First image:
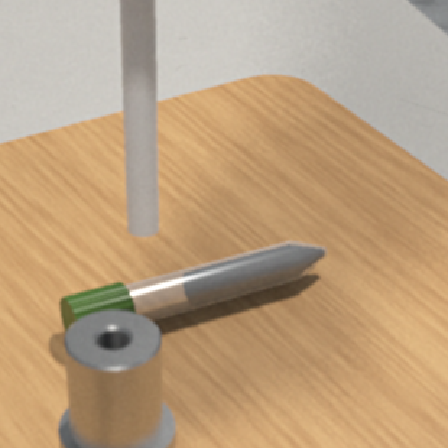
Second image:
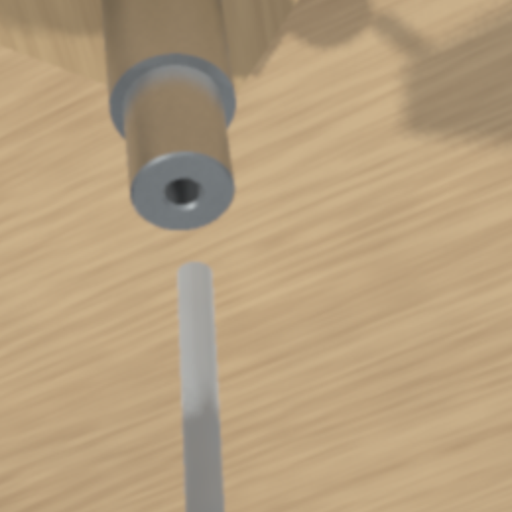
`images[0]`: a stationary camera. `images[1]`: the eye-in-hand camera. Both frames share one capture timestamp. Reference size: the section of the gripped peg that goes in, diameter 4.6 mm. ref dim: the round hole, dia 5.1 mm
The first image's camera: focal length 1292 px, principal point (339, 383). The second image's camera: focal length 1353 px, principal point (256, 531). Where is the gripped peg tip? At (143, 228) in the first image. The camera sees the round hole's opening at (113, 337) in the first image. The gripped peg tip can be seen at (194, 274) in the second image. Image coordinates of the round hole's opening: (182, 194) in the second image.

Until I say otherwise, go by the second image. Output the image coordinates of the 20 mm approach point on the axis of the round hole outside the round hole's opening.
(194, 300)
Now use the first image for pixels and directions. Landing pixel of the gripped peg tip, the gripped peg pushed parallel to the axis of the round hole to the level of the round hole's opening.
(145, 336)
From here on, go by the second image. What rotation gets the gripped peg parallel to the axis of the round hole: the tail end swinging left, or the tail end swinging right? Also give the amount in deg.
Right, 3°
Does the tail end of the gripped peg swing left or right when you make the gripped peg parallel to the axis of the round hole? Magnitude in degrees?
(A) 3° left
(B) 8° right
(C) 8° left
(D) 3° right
D
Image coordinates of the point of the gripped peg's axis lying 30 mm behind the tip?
(202, 460)
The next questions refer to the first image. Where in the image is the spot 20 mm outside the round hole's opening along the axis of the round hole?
(108, 229)
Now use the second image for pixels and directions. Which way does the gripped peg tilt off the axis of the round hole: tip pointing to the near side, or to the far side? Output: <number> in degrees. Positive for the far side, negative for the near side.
0
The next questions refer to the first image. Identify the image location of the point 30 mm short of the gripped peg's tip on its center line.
(138, 30)
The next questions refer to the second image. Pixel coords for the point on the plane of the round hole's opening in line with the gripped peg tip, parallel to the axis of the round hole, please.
(182, 167)
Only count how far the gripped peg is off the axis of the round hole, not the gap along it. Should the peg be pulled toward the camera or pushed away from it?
pushed
